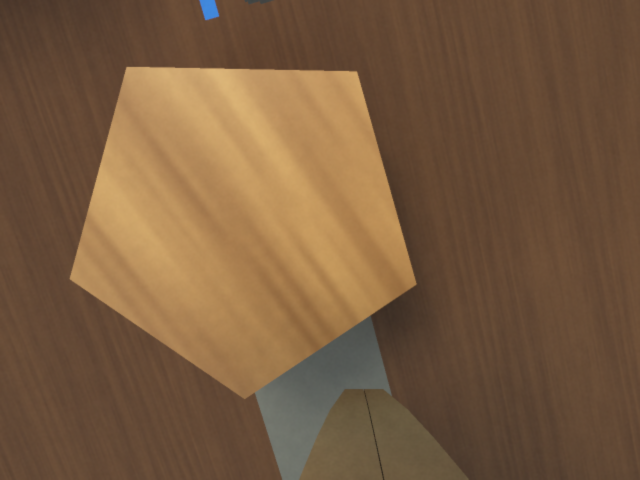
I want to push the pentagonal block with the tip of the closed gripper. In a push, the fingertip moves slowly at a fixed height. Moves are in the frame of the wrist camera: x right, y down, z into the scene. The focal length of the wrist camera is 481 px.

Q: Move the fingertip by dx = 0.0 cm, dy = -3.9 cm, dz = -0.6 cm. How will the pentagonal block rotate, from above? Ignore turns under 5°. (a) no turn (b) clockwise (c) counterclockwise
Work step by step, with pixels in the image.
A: The push goes from (363, 396) to (365, 218).
In the image, it goes mostly up.
The center of mass is at (257, 213).
The push's line passes right of the center of mass.
Pushing up, right of the center of mass, turns it counterclockwise.
Answer: c

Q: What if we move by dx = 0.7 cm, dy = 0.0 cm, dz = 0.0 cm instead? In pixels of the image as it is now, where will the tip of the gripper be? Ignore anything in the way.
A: (394, 396)
